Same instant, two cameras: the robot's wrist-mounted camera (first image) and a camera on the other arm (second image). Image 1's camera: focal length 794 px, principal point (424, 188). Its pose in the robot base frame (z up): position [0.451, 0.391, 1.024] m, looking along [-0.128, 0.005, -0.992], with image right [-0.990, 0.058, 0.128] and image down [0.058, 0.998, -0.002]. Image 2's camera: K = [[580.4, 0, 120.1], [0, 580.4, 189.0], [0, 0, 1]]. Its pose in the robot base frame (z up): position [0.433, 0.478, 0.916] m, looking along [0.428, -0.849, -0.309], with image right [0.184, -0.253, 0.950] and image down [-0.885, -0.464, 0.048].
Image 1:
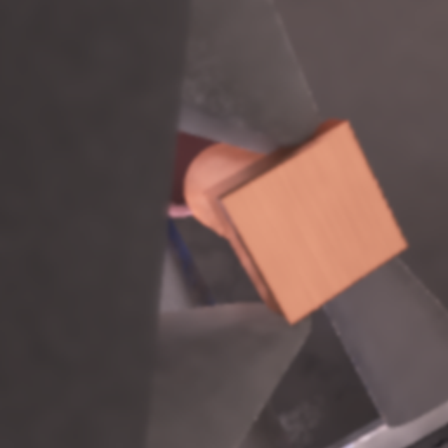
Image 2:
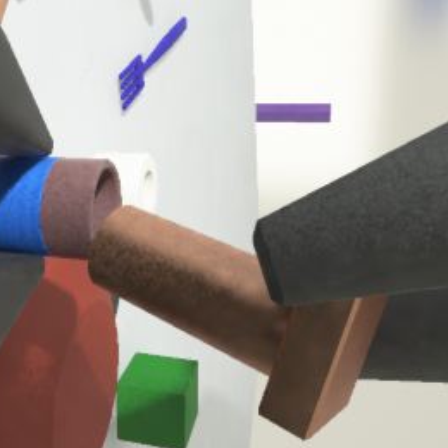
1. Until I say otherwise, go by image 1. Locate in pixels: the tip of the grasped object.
(229, 186)
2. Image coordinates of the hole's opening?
(178, 160)
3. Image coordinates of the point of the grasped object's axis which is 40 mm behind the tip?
(317, 223)
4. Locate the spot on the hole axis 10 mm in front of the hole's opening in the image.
(167, 157)
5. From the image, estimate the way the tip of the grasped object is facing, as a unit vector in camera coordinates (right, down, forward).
[-0.49, -0.12, 0.86]
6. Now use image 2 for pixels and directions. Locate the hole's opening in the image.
(107, 210)
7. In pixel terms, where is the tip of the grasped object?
(117, 246)
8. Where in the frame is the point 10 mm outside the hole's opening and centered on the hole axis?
(159, 213)
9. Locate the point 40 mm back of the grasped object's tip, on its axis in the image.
(347, 353)
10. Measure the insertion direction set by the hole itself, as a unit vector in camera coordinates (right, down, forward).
[-0.96, -0.05, 0.29]
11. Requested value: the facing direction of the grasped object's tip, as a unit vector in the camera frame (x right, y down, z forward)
[-0.77, -0.30, 0.56]
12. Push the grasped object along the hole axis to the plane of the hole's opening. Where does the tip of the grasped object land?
(90, 244)
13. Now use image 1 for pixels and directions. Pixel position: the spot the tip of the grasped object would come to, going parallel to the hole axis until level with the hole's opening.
(233, 187)
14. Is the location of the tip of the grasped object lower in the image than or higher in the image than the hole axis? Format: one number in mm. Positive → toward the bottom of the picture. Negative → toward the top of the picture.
4.7
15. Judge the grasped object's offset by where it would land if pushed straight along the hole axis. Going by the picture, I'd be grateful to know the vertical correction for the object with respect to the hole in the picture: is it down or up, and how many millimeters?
Up, 4.7 mm
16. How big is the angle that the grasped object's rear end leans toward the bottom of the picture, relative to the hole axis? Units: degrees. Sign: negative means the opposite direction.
8
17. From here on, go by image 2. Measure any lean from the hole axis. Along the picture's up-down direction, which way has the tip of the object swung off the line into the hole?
Upward
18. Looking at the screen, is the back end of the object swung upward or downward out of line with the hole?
downward
